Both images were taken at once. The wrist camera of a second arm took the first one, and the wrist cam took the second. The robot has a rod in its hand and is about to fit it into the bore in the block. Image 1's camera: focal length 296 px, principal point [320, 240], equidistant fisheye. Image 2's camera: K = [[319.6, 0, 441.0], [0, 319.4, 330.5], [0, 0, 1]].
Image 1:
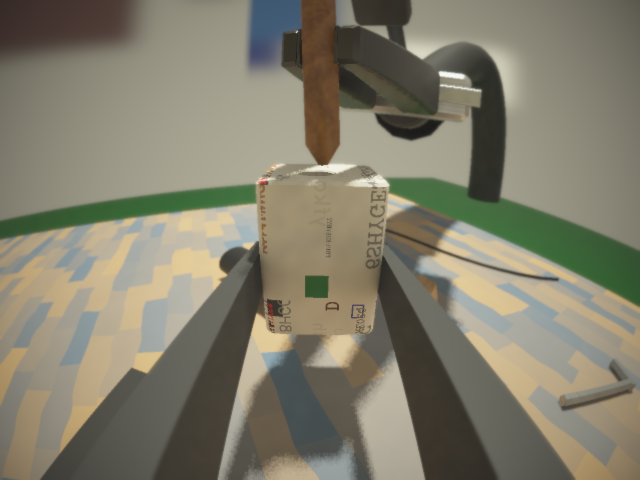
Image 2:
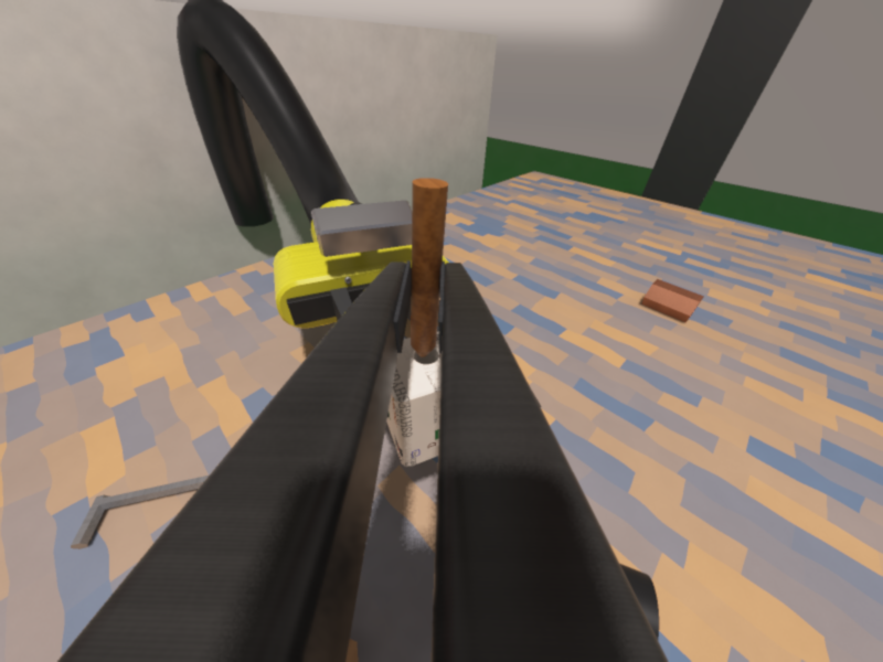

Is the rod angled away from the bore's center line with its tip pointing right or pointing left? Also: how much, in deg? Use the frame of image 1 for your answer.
Right, 3 degrees

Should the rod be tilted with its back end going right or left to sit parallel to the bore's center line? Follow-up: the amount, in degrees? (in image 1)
Right, 3 degrees

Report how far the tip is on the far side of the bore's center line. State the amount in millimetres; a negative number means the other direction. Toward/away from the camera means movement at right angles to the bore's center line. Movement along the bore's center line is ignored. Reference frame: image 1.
1.7

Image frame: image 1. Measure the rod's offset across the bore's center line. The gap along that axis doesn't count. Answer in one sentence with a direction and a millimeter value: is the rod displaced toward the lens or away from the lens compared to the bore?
It is displaced 1.7 mm away from the lens.

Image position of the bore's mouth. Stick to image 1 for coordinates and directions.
[316, 172]

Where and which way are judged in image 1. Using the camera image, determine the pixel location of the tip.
[323, 165]

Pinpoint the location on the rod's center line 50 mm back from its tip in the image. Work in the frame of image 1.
[318, 21]

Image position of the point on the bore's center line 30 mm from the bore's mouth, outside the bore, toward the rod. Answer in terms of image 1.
[317, 82]

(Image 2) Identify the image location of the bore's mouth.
[426, 354]

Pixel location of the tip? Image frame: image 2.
[422, 354]

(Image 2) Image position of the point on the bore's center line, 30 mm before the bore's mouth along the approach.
[425, 303]

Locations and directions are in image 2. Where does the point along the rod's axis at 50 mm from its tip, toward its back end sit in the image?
[427, 257]

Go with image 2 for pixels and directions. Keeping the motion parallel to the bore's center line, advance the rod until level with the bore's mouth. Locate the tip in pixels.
[422, 358]

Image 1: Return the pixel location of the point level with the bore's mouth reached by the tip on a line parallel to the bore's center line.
[323, 171]
